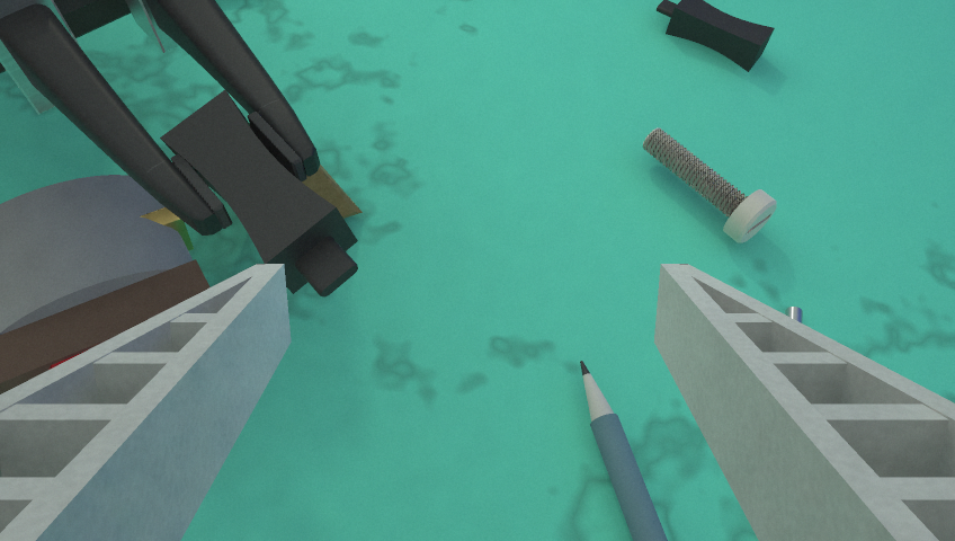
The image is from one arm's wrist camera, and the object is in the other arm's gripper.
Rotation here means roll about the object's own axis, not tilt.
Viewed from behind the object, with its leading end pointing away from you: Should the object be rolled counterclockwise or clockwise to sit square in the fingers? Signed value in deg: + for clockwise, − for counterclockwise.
-11
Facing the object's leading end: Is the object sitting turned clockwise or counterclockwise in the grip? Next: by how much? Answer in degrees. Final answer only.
11 degrees counterclockwise
